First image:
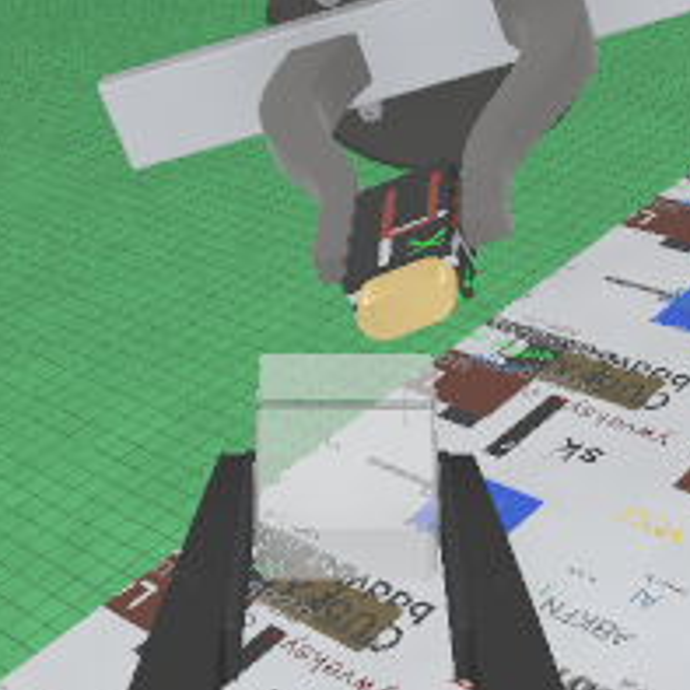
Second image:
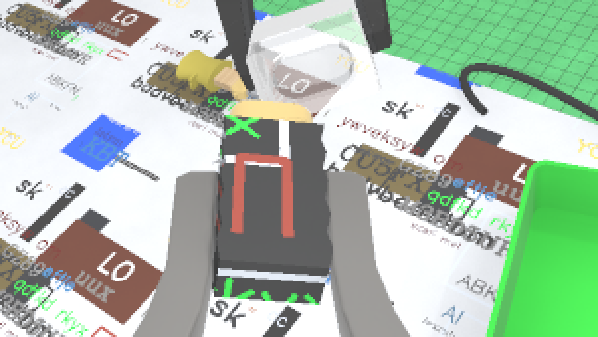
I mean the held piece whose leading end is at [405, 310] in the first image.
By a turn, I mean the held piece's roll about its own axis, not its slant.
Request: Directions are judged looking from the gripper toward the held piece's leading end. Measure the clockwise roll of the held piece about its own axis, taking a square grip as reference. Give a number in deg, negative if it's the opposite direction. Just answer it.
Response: 7
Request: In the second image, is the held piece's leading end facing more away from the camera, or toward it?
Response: away
